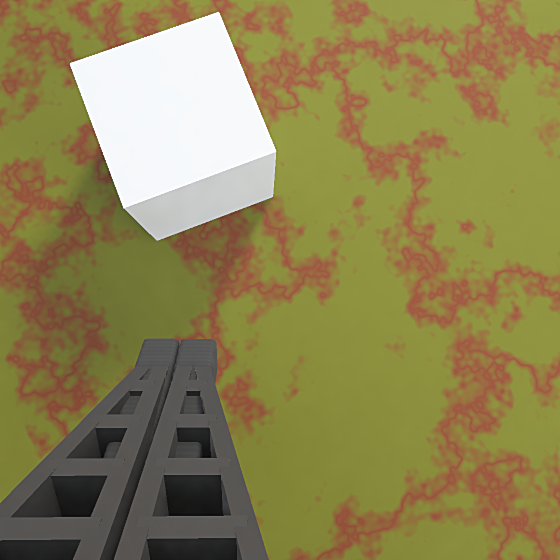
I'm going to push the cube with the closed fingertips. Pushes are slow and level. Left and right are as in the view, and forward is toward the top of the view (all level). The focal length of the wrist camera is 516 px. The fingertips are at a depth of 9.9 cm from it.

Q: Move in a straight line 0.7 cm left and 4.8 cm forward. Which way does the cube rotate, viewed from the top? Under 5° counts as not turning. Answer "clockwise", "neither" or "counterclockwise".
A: clockwise

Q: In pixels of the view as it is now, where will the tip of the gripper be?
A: [150, 115]

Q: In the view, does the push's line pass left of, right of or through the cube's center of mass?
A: Left of it

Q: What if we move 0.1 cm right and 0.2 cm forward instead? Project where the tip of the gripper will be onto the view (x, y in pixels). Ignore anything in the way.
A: [188, 343]
